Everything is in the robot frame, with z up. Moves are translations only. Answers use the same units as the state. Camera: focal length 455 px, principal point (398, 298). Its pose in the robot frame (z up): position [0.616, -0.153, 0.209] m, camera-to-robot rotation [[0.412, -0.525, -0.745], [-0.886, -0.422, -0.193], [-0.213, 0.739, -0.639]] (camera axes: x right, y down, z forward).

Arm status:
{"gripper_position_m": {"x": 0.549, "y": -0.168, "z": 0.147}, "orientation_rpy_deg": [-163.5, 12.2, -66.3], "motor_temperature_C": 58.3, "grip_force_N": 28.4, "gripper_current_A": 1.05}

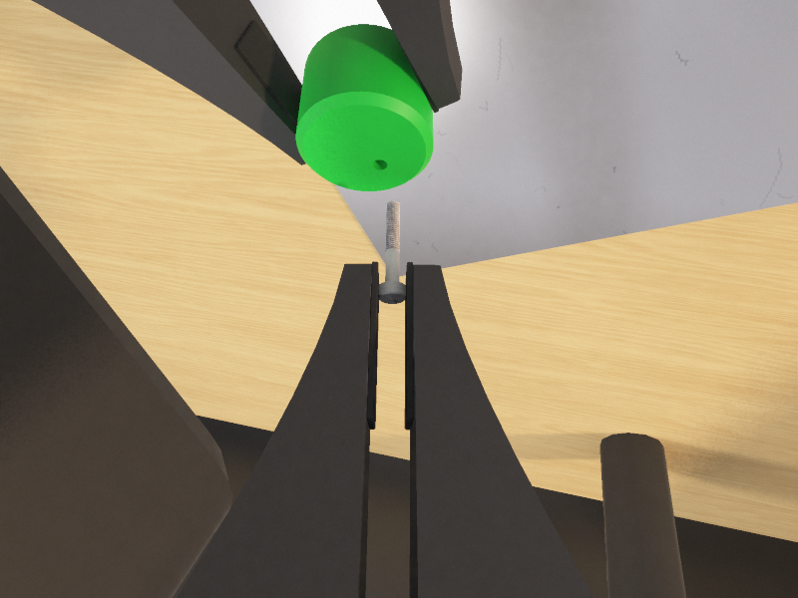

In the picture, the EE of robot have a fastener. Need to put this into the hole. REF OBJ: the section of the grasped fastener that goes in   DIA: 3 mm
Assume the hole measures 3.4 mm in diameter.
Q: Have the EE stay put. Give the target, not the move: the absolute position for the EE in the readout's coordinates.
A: {"x": 0.549, "y": -0.168, "z": 0.147}

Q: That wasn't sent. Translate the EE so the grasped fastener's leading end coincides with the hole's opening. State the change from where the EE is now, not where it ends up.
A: {"x": 0.002, "y": 0.006, "z": -0.008}
